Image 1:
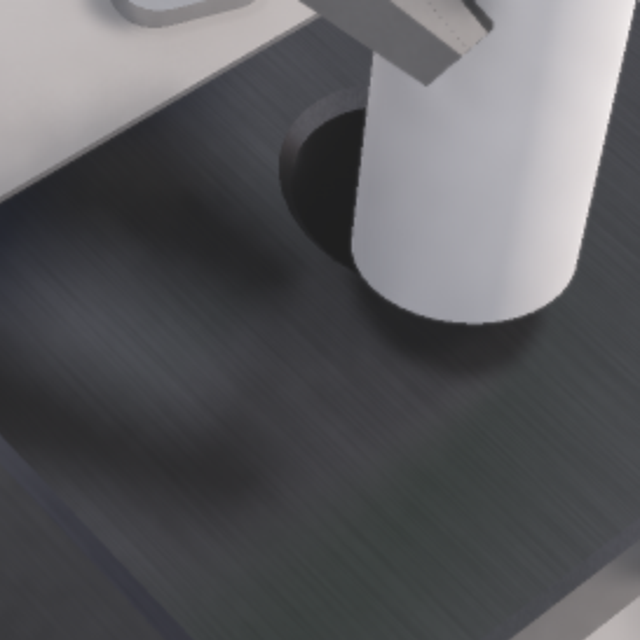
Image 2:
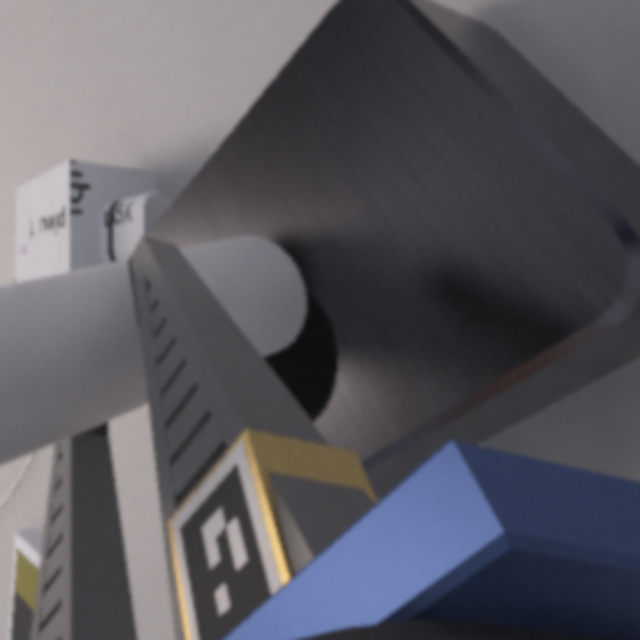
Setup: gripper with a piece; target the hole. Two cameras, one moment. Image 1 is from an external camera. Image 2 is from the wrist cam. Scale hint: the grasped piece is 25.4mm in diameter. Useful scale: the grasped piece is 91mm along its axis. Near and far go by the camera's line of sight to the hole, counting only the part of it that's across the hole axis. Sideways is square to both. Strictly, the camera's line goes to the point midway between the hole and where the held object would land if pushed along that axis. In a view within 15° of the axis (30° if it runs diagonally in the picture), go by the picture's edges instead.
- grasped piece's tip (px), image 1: (463, 248)
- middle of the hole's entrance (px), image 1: (413, 185)
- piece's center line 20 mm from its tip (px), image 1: (486, 109)
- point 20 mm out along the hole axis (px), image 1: (466, 68)
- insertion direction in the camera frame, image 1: [-0.08, 0.50, 0.86]
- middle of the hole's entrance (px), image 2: (273, 351)
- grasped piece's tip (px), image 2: (253, 294)
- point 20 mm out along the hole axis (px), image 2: (202, 355)
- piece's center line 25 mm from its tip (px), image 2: (176, 317)
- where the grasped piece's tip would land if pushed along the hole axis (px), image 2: (263, 294)
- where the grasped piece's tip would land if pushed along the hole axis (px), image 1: (455, 264)

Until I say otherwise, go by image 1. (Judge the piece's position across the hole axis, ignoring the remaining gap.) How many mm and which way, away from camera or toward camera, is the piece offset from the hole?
9 mm toward the camera.

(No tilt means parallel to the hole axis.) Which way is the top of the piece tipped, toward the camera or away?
away

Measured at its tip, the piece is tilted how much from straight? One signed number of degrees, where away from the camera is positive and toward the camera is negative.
-5.3°

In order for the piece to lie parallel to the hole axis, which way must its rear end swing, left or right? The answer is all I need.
right

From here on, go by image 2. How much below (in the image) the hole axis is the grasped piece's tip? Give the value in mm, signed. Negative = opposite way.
-12

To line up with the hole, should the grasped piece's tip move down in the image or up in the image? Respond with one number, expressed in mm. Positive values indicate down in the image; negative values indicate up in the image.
12
